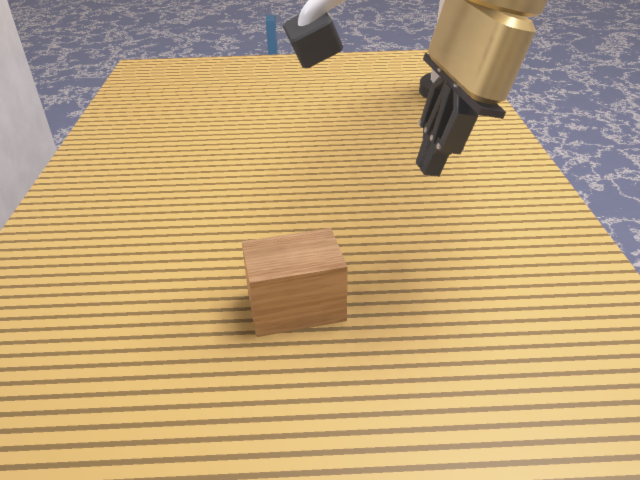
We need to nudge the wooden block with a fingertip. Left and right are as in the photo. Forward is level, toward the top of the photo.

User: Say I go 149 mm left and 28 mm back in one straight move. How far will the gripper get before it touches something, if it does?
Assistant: All the way
